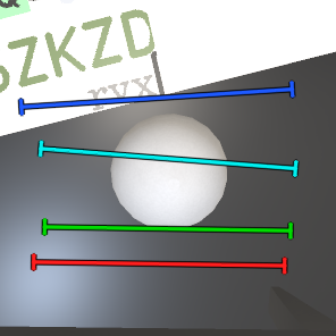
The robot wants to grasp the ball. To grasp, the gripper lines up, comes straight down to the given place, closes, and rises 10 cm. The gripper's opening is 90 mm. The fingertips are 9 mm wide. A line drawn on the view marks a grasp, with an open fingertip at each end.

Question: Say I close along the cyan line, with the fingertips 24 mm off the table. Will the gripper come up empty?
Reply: No
